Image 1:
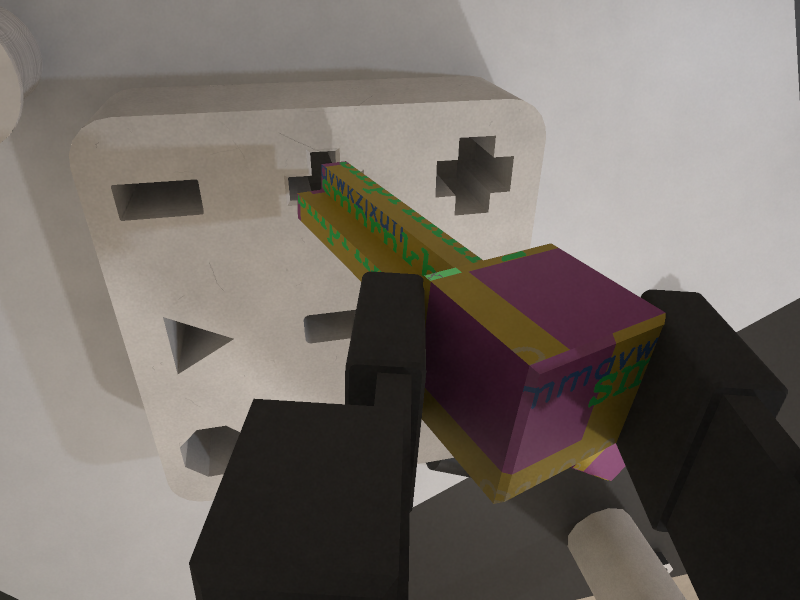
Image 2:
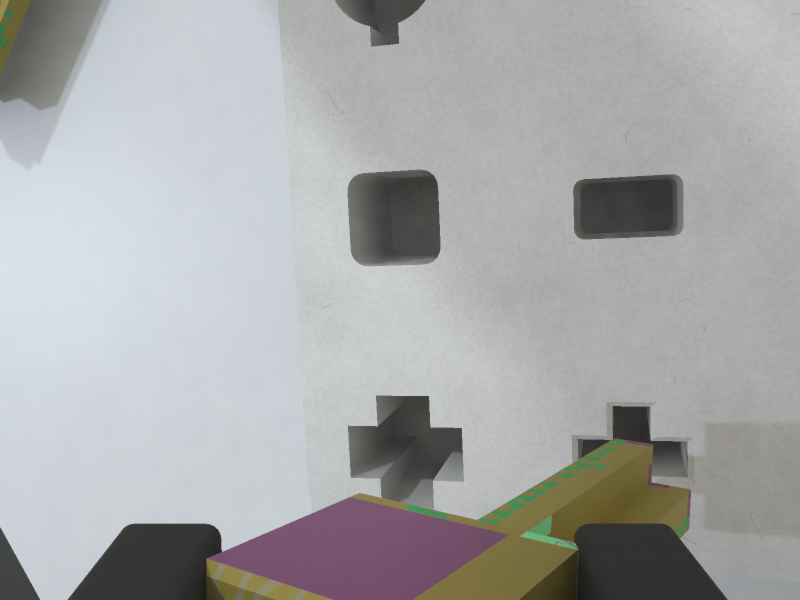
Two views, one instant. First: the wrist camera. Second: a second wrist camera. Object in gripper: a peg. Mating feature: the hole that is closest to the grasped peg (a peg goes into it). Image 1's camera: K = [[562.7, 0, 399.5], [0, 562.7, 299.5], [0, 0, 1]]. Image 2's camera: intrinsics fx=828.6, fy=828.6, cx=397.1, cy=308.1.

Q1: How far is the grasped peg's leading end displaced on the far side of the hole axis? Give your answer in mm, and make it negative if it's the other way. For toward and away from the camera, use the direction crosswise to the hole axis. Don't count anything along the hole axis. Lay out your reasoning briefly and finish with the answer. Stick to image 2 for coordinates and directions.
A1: Image 2: leading end at (630, 497), hole at (632, 459)
Image 1: leading end at (333, 199), hole at (325, 187)
Let g be the gap along the axis, d the offset away from image 2's camera, and s the offset to the right in image 2
s ≈ -0.5 mm
In image 2 it looks 6.0 mm out along the axis: 0.29 g + 0.96 d + 0.01 s = 6.0
In image 1 it looks 3.3 mm out along the axis: 0.36 g - 0.91 d - 0.2 s = 3.3
Solving: g = 14.0 mm, d = 2.0 mm
Answer: 2.0

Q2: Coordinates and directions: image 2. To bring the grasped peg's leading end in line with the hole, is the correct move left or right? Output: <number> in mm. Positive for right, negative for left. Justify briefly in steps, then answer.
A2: Leading end at (630, 497), hole at (632, 459)
Gap along the axis ≈ 13.9 mm
Pushed straight in, it lands at (629, 470)
Its miss has a component of 2.9 px left
Scale that way ≈ 5.89 px/mm
Offset = 2.9 / 5.89 = 0.5 mm
Answer: 0.5

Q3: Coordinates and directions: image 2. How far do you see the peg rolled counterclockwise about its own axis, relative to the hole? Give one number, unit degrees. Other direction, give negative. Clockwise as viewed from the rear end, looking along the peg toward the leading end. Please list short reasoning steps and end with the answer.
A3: Across its leading end, its midline runs from (576, 487) to (690, 509)
Matched to the hole, that would run from (575, 490) to (690, 505)
So it's rolled about 3° clockwise
Answer: -3

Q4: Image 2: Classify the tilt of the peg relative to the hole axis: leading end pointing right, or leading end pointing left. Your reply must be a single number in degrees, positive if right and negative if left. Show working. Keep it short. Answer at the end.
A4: Leading end at (630, 497)
30 mm back along its center line: (558, 556)
If it were straight, that would be at (634, 578)
The difference has a component of 75.4 px left
At about 8.03 px/mm, that's 75.4 / 8.03 = 9.4 mm
Its rear end leans asin(9.4 / 30) = 18° that way, so its leading end points right
Answer: 18

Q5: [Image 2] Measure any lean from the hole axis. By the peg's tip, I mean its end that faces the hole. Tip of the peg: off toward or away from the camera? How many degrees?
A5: Away, 4°
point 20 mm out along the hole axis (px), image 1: (335, 218)
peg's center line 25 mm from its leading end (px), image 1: (386, 244)
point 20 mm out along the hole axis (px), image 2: (634, 498)
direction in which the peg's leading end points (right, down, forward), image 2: [0.55, -0.07, 0.83]
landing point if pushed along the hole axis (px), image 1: (326, 180)
